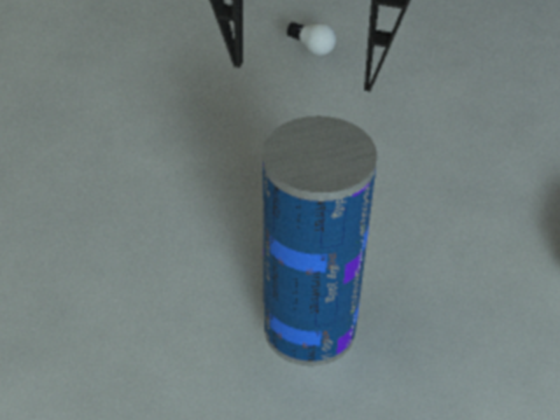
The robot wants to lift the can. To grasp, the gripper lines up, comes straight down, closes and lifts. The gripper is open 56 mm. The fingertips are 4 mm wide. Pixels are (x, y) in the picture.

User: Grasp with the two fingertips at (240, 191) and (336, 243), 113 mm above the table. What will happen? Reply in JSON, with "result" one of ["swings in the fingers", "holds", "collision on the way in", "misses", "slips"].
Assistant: {"result": "slips"}
